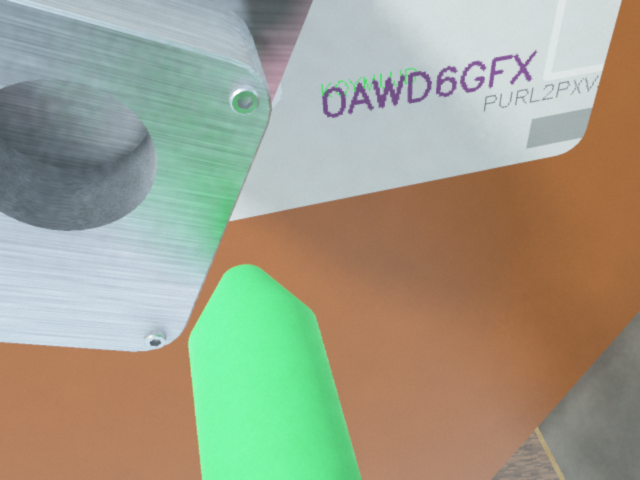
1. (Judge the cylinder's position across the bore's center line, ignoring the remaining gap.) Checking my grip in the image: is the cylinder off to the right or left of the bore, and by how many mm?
Right, 28.7 mm

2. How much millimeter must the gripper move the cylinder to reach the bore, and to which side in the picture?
28.7 mm to the left

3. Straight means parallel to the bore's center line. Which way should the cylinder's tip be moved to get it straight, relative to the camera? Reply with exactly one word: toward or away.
away

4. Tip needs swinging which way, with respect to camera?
Away from the camera.

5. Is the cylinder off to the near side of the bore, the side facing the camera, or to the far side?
far

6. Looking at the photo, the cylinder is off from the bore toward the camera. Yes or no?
No
